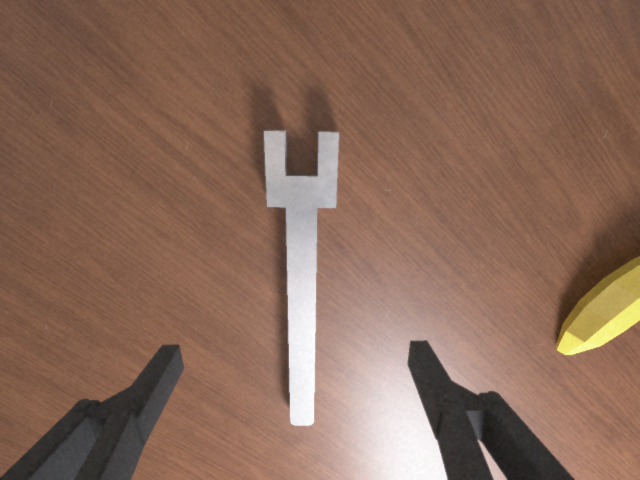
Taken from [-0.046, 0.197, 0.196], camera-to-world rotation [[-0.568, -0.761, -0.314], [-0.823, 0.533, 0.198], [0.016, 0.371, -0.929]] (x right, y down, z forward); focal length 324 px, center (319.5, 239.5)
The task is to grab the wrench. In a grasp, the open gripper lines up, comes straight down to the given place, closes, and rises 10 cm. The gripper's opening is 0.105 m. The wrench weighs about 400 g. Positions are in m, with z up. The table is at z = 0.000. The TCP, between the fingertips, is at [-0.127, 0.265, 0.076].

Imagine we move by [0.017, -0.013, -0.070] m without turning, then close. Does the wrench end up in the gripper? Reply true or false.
false

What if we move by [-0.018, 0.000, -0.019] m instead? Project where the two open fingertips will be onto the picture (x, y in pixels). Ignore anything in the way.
[219, 353] and [415, 350]

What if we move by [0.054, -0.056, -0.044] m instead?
[221, 173] and [430, 171]

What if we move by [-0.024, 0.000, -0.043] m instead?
[235, 332] and [408, 329]

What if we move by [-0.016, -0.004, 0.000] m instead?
[211, 375] and [431, 371]

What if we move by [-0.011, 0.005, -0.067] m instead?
[226, 300] and [383, 297]

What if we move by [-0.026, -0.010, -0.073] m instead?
[259, 299] and [411, 297]

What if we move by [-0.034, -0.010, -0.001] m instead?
[246, 390] and [458, 386]
